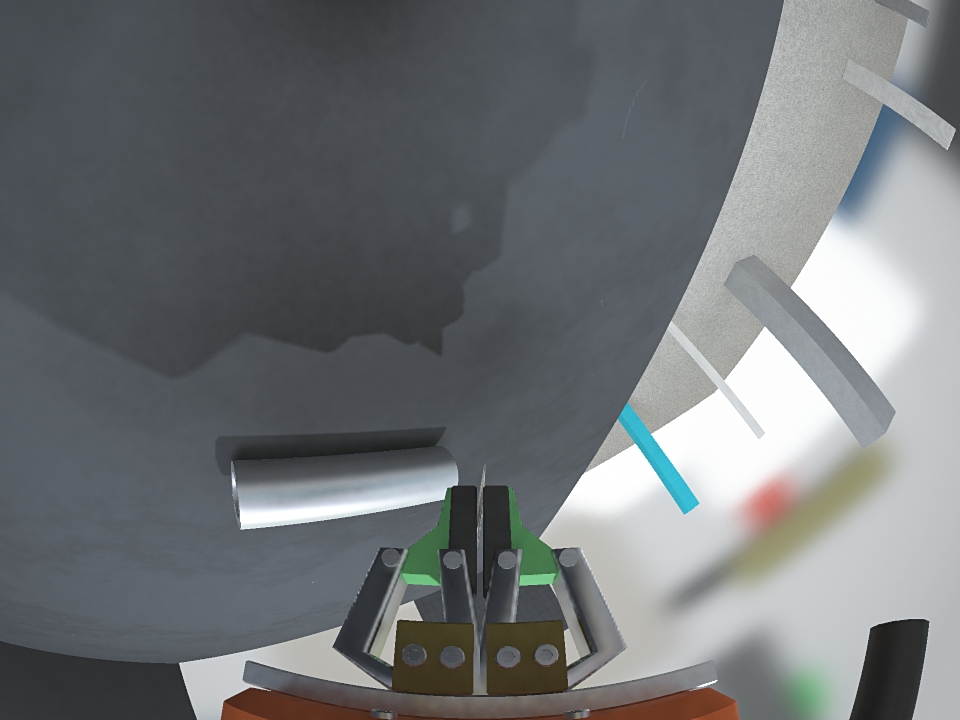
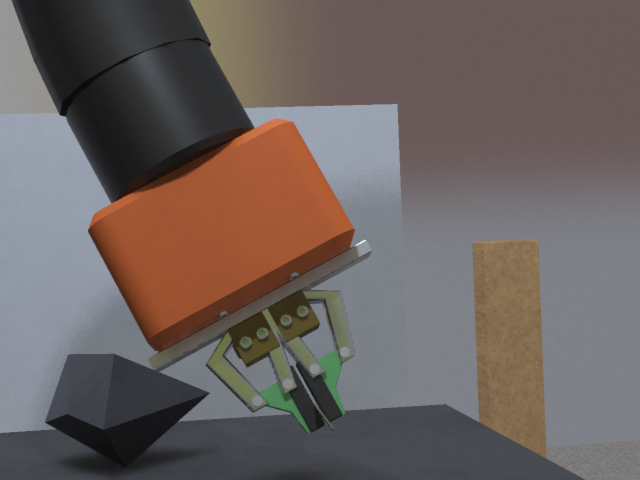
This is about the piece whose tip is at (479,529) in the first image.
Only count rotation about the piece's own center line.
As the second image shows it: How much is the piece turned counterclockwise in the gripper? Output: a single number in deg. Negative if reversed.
8
